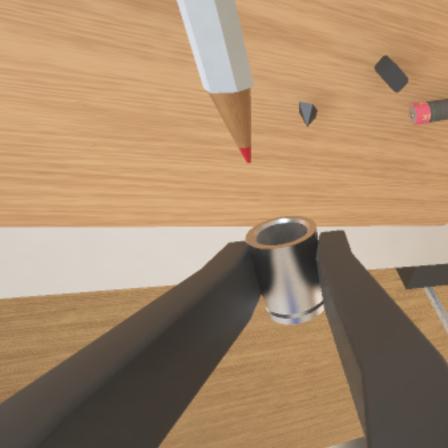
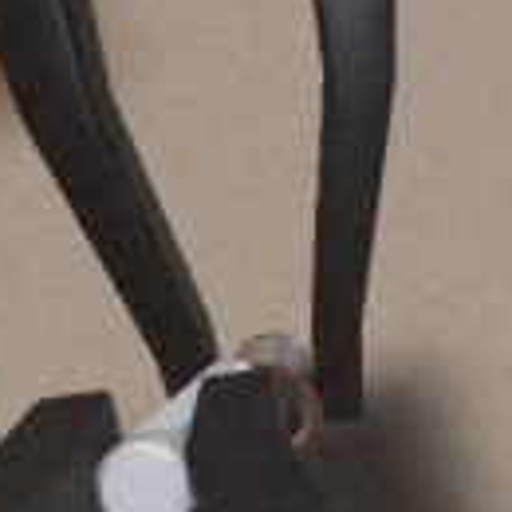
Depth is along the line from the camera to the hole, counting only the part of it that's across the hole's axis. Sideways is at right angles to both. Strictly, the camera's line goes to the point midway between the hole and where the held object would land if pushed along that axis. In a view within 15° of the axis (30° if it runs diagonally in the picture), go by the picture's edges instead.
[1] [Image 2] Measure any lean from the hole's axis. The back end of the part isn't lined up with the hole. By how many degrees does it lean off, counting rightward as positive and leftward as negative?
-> -4°
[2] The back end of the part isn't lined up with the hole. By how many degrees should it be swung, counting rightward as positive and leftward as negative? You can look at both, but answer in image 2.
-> +4°
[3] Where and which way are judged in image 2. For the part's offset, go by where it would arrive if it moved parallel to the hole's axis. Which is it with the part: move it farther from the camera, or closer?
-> Move it farther from the camera, 16.0 mm.
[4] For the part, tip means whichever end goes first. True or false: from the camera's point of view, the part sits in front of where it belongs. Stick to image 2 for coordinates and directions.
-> True
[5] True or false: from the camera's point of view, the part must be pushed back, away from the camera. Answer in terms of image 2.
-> True
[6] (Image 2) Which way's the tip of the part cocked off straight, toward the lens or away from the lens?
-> Away
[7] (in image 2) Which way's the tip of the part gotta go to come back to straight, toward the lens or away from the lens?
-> Toward
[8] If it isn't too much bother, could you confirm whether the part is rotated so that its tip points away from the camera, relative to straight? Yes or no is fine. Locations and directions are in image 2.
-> Yes
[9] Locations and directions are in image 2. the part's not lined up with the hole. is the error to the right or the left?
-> to the left
